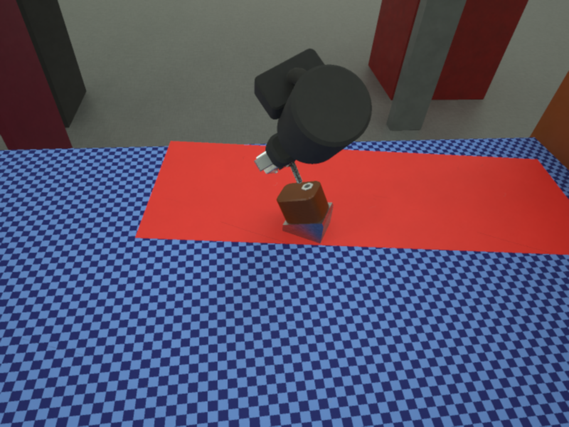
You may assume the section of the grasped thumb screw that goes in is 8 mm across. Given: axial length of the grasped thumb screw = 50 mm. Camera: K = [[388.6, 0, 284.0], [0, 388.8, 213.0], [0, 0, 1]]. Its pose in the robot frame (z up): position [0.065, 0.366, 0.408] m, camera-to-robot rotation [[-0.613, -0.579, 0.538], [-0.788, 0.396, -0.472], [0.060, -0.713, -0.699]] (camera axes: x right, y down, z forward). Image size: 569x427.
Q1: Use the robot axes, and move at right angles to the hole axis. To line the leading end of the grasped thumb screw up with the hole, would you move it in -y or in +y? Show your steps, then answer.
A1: Move right ≈ 7.1 mm, along [-0.39, -0.84, 0.37]
Move away from the camera ≈ 2.6 mm, along [0.84, -0.49, -0.24]
y: 7.1 × -0.84 + 2.6 × -0.49 = -7.2 mm
Answer: -y
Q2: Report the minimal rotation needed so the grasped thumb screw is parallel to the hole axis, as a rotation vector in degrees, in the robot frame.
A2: [0, 0, 0]
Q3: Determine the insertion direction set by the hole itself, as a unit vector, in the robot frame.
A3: [-0.38, -0.22, -0.90]
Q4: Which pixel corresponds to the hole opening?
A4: [307, 186]
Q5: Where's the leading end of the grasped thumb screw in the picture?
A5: [299, 182]
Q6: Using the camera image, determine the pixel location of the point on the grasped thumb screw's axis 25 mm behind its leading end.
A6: [293, 166]
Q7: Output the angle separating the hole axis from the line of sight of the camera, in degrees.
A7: 61°
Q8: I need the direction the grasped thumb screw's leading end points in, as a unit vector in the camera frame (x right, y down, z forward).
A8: [0.36, 0.77, 0.53]
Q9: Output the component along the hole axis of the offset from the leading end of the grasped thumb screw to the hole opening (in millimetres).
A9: 11.5 mm
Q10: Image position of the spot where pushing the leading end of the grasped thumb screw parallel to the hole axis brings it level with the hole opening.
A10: [302, 188]
